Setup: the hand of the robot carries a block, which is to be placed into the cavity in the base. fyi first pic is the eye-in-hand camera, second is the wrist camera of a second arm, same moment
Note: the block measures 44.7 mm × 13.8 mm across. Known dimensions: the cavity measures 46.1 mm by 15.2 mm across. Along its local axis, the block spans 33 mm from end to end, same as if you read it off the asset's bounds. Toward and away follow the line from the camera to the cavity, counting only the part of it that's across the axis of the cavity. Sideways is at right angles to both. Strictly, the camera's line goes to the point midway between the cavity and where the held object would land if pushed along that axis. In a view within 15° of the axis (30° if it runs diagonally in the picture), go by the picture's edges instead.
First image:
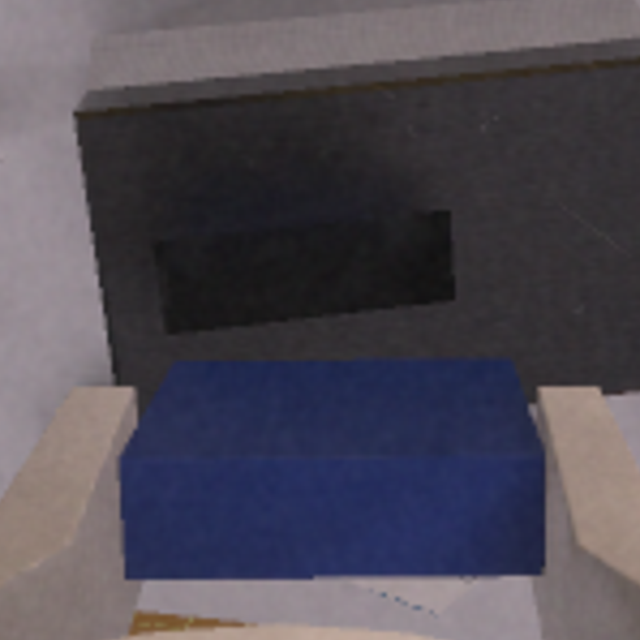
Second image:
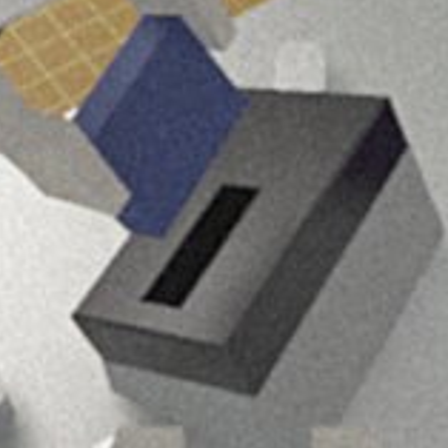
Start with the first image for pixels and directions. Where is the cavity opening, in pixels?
(308, 272)
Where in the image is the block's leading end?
(343, 408)
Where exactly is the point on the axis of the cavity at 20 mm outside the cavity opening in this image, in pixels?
(318, 316)
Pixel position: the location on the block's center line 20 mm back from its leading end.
(337, 468)
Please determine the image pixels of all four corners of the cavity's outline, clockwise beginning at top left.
(152, 242), (450, 209), (455, 300), (165, 335)
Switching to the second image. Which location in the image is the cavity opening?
(202, 243)
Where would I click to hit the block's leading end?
(189, 167)
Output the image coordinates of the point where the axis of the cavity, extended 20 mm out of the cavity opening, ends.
(172, 193)
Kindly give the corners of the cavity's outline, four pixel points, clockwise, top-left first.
(222, 182), (263, 187), (180, 309), (138, 301)
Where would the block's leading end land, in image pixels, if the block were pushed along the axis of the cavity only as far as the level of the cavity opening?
(233, 243)
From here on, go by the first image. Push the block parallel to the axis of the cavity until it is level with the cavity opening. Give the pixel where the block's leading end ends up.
(324, 331)
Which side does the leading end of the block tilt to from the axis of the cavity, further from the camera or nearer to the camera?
Further
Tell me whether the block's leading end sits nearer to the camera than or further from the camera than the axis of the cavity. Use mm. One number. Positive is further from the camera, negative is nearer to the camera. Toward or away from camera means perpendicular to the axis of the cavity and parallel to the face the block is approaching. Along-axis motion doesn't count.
+10.2
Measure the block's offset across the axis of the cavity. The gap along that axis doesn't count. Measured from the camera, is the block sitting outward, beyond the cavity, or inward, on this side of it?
Outward
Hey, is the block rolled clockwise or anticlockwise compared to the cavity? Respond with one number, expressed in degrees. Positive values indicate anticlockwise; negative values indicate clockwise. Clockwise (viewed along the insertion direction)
-4
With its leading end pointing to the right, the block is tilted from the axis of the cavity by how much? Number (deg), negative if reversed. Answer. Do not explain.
+7
